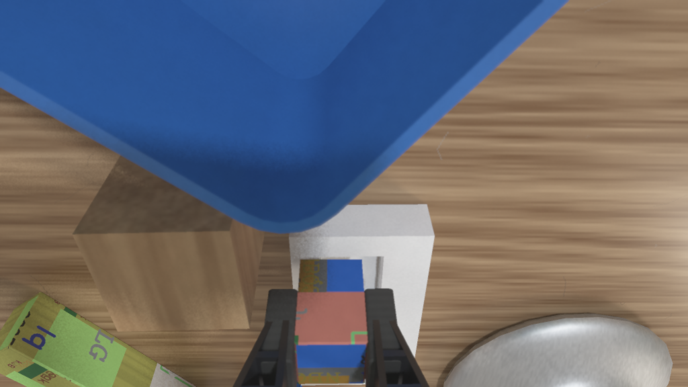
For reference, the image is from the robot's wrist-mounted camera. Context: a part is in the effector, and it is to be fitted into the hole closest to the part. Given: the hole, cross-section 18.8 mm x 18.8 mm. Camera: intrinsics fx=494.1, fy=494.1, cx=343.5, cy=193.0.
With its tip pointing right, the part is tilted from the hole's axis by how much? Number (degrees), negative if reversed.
0
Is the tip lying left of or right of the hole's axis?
left
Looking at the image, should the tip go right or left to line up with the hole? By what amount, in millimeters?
right, 6 mm
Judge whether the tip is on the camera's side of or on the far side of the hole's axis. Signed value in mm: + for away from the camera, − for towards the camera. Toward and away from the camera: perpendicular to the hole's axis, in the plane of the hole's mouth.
-8
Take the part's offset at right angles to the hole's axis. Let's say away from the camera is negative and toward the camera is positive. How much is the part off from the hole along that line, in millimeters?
+8 mm
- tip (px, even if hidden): x=331, y=279
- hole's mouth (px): x=350, y=278
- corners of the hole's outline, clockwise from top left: x=321, y=258, x=381, y=258, x=378, y=297, x=322, y=298
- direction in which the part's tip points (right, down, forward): [-0.02, -0.61, 0.80]
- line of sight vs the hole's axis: 48 degrees
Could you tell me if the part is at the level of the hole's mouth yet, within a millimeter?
no
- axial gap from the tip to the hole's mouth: 7 mm
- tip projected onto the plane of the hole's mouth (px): x=331, y=262
